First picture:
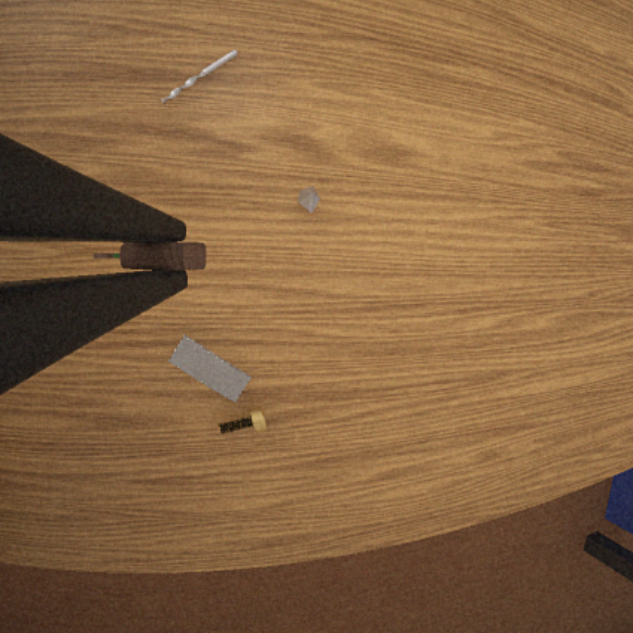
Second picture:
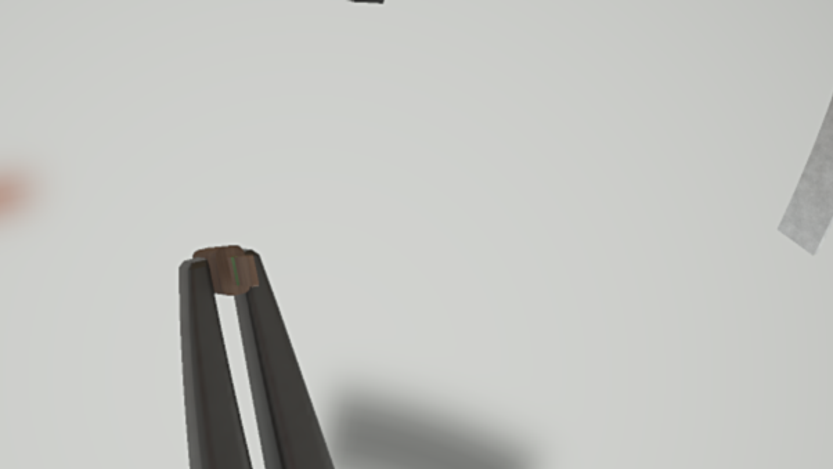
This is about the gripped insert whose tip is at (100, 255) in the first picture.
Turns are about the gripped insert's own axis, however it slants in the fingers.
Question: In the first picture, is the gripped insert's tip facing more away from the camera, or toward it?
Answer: away

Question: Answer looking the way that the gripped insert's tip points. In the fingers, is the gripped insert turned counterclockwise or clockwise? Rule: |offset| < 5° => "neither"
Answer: neither

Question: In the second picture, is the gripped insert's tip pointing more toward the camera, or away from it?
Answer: toward
